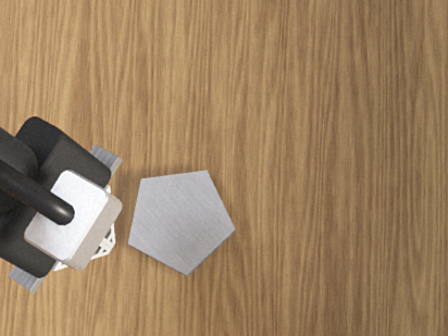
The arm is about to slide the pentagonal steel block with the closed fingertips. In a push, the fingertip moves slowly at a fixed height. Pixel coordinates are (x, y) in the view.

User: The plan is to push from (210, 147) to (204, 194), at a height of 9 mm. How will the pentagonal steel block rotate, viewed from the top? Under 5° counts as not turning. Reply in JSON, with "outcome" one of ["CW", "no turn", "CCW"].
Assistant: {"outcome": "CW"}
